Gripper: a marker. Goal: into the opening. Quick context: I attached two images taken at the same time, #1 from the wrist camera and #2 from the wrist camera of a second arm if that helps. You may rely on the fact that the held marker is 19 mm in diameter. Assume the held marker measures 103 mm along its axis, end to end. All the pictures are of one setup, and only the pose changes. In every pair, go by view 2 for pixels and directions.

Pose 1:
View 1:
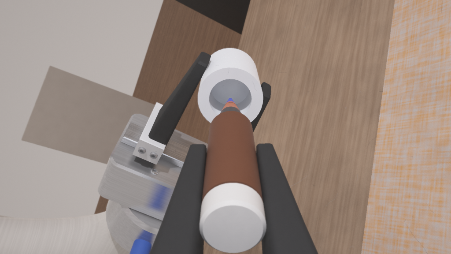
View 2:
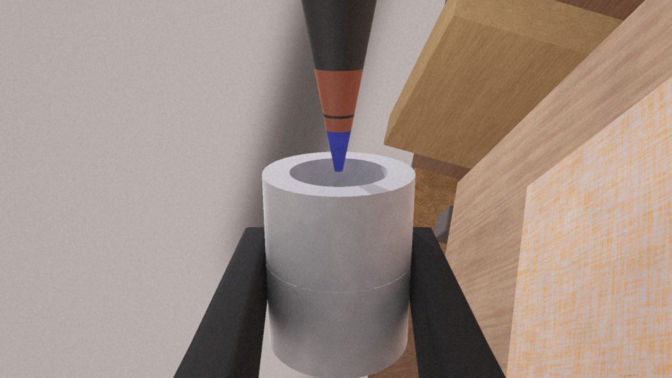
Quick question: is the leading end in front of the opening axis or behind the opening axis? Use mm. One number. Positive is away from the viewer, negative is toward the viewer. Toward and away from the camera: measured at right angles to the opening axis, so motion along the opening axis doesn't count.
0.0

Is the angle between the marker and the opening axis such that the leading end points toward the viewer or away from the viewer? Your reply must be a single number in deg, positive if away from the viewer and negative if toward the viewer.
0

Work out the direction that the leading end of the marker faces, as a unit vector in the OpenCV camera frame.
[0.00, 0.95, 0.32]

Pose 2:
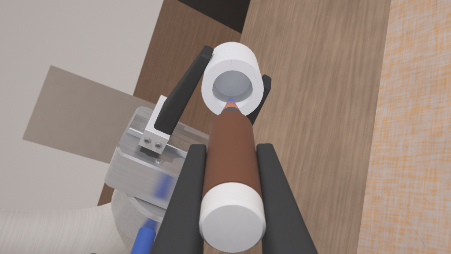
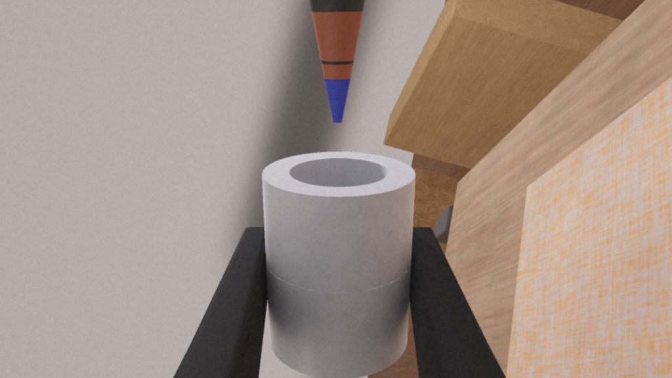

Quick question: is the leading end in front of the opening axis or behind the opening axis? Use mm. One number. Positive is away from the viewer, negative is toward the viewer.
-1.7

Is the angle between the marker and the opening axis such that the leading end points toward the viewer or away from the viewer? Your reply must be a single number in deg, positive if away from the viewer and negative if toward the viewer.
0

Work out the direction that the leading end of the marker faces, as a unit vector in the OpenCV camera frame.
[0.01, 0.95, 0.32]

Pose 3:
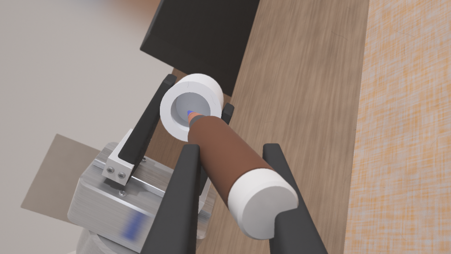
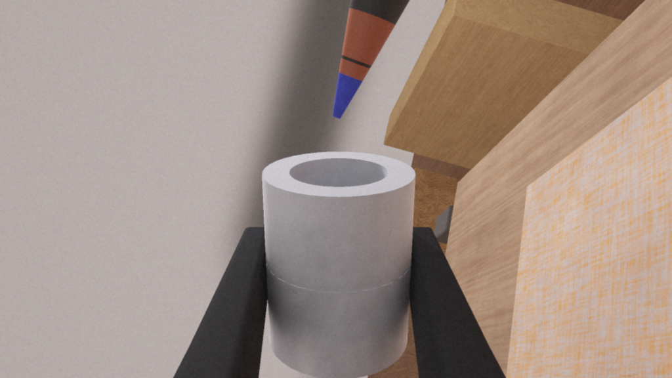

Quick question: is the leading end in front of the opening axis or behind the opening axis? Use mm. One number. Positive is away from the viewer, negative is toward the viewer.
2.6

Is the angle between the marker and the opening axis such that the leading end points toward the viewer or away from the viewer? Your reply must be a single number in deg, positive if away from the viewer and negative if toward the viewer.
-4

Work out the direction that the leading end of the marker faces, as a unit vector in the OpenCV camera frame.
[-0.34, 0.91, 0.24]

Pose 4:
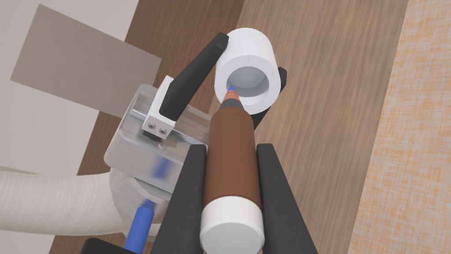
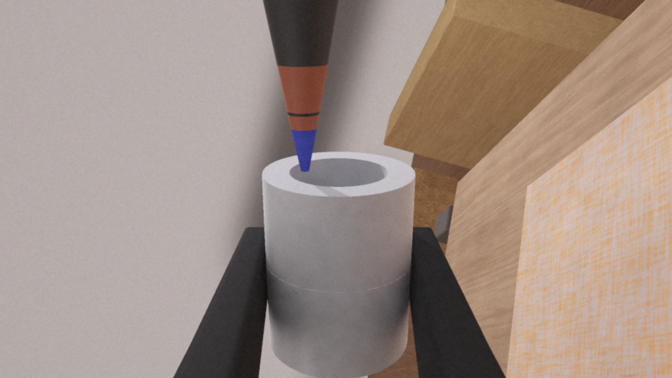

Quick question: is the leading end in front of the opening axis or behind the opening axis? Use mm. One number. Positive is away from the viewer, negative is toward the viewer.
-3.8

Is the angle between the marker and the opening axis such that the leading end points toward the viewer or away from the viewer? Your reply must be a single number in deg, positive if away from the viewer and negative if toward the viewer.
0

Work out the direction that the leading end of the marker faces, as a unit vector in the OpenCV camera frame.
[0.01, 0.95, 0.31]
